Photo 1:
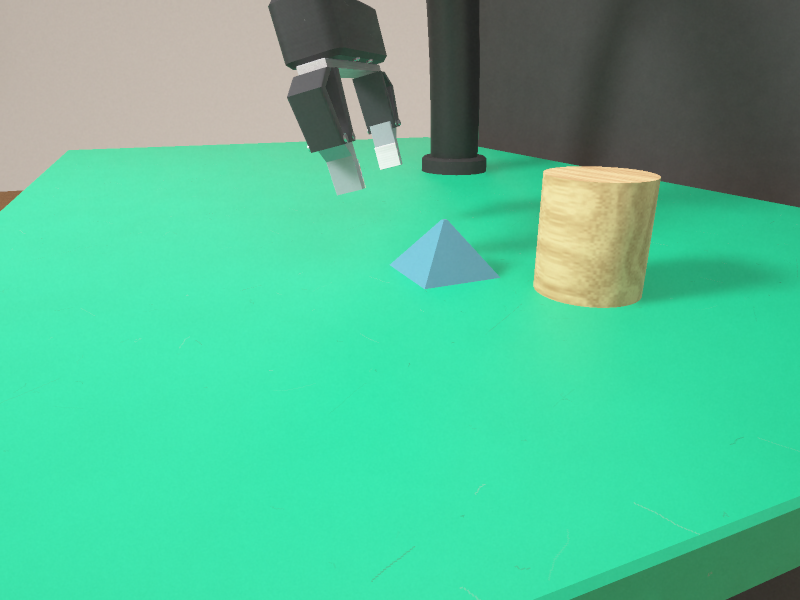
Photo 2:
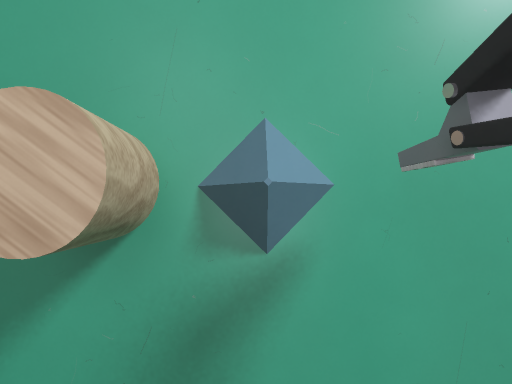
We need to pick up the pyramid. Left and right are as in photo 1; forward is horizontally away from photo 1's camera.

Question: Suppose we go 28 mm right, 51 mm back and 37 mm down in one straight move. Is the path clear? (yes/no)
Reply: yes
